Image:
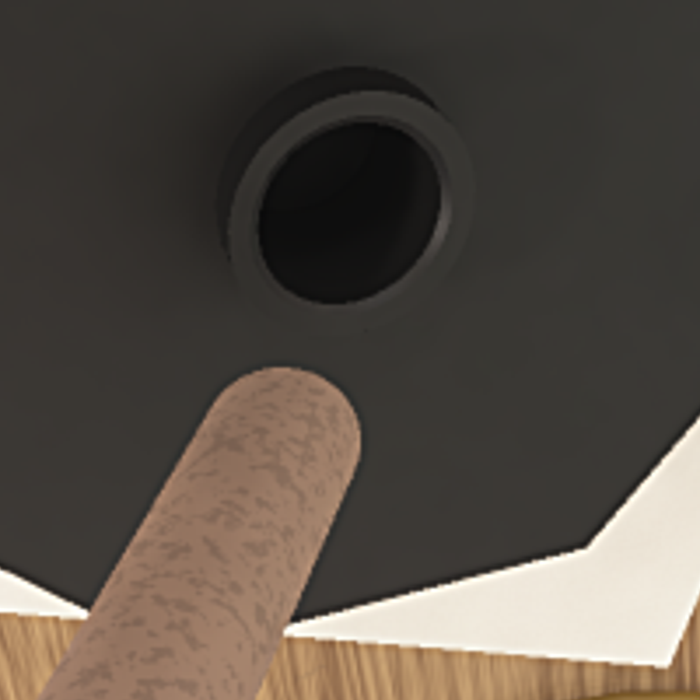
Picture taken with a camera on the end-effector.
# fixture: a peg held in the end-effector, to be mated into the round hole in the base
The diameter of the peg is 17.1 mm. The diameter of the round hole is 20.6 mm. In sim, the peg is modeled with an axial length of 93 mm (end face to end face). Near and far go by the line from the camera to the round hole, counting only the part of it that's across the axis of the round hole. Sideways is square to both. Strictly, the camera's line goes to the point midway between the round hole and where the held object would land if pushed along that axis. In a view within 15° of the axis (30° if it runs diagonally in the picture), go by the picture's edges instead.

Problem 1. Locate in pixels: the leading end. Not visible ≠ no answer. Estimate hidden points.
(283, 437)
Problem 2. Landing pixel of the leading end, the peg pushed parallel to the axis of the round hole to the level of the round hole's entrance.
(250, 355)
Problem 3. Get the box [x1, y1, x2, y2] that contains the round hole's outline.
[259, 124, 442, 307]
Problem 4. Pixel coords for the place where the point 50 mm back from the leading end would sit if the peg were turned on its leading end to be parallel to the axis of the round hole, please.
(373, 666)
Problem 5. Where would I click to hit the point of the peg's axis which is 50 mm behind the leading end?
(170, 656)
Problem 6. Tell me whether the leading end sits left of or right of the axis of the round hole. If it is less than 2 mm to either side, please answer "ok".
left
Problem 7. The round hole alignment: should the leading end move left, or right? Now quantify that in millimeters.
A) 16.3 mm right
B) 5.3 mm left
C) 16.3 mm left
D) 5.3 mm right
A
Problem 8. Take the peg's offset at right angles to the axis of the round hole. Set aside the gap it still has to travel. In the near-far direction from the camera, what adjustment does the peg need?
Move it nearer the camera.
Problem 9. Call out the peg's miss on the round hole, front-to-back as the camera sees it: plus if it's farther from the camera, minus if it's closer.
+8.6 mm
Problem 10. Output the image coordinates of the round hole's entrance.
(350, 218)
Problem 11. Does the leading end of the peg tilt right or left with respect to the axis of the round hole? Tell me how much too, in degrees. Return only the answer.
right, 18°
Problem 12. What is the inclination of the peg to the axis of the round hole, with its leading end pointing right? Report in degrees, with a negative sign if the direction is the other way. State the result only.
+18
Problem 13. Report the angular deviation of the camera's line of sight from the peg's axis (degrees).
25°
